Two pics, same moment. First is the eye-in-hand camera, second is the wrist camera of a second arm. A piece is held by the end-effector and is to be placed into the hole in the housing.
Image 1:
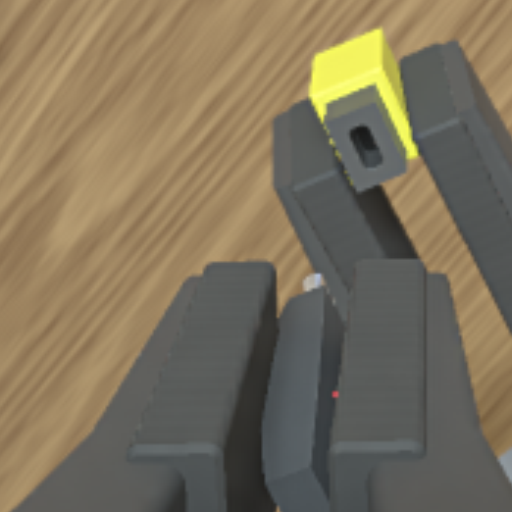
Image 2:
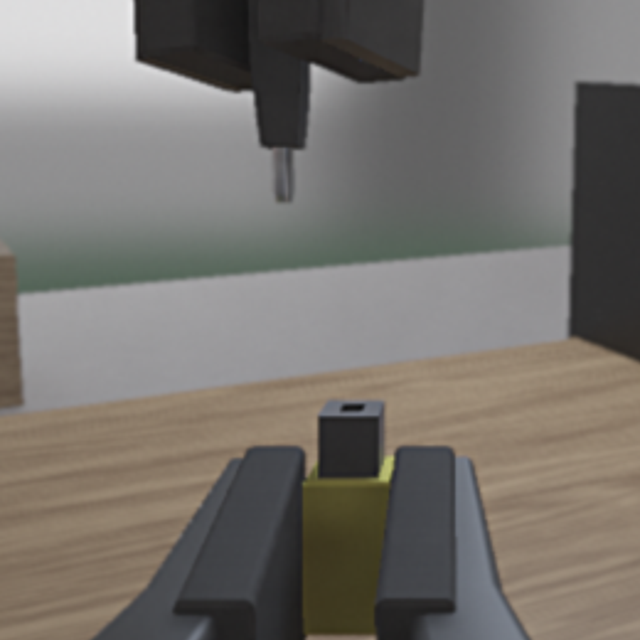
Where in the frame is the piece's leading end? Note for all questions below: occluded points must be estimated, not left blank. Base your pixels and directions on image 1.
(321,288)
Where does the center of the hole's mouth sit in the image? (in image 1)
(366,147)
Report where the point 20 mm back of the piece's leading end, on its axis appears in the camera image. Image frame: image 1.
(313,394)
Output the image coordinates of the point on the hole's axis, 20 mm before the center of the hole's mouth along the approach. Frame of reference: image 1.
(365,218)
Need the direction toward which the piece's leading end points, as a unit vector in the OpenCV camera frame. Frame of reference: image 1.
[-0.02, -0.31, 0.95]
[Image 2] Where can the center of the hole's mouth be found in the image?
(352,407)
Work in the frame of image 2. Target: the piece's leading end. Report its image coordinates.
(284,203)
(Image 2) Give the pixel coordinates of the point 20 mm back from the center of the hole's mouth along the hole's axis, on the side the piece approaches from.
(351,231)
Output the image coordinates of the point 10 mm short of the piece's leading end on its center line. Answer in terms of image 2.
(282,110)
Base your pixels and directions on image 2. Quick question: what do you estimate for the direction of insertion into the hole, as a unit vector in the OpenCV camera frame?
[0.00, 1.00, 0.04]
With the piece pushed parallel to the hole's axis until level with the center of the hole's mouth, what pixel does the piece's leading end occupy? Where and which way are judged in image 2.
(285,414)
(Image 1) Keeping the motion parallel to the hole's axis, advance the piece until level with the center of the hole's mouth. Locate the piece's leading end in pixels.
(328,199)
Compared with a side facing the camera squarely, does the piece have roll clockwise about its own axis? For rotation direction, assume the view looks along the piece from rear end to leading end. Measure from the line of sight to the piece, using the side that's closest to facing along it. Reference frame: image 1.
no
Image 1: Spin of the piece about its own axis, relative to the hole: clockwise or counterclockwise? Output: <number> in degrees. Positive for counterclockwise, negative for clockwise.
-1
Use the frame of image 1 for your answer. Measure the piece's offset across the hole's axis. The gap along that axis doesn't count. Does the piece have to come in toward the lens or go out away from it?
in
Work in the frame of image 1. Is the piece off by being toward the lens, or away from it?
Away from the lens, 6.9 mm.
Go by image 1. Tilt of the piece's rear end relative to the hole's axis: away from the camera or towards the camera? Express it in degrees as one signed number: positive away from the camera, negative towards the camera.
1
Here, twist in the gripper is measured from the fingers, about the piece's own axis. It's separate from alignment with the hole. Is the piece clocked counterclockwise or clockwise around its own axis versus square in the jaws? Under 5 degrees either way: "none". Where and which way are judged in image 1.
counterclockwise
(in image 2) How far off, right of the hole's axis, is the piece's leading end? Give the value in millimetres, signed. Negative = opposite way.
-7.4
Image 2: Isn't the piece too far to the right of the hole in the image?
No
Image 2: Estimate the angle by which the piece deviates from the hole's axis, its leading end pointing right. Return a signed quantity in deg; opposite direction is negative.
1
